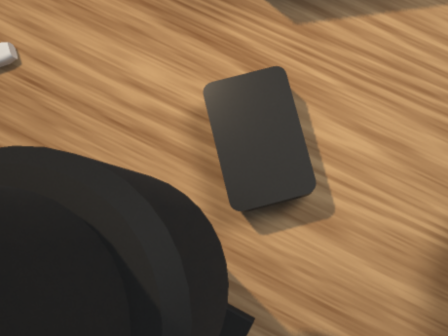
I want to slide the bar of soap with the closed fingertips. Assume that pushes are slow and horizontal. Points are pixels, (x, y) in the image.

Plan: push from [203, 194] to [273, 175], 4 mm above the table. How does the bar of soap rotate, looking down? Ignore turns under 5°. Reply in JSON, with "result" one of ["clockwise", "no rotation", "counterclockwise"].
{"result": "counterclockwise"}
